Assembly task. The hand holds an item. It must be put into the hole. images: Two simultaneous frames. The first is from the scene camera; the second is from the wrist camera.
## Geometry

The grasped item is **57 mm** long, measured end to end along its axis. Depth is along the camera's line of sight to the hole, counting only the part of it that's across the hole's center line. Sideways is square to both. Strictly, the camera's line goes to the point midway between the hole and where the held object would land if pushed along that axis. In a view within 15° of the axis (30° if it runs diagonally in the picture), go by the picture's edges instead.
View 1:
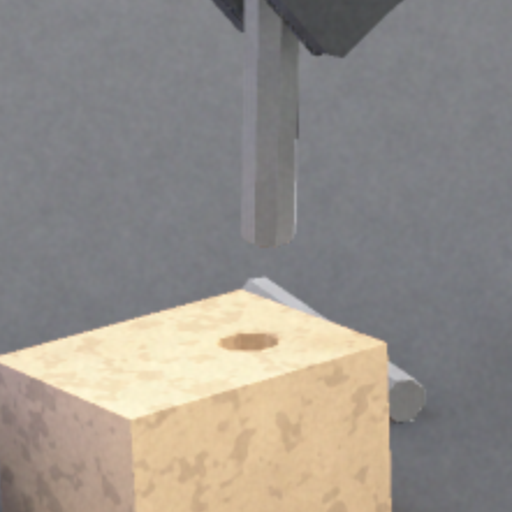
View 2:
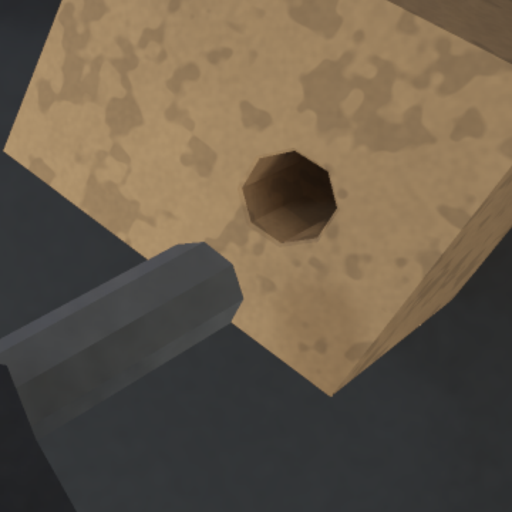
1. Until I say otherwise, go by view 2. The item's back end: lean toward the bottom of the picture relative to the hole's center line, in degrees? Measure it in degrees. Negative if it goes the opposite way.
1

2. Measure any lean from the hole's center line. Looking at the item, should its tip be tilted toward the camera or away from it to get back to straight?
away
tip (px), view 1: (268, 235)
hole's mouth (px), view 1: (248, 340)
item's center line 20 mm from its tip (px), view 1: (271, 97)
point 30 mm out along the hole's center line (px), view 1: (239, 123)
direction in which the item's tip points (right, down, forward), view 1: [-0.03, 0.84, 0.53]
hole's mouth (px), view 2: (286, 198)
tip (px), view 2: (205, 282)
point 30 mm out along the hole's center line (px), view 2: (86, 298)
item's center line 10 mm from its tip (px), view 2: (119, 331)
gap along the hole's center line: 15 mm
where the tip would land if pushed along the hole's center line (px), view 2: (291, 234)
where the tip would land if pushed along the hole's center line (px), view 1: (272, 341)

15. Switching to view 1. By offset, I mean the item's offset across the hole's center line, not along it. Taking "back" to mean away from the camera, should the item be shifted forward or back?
back

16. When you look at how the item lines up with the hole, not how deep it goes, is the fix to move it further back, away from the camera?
Yes

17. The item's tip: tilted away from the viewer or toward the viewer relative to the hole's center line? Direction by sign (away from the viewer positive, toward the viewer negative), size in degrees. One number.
11

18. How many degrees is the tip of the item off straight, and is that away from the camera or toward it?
11°, away from the camera
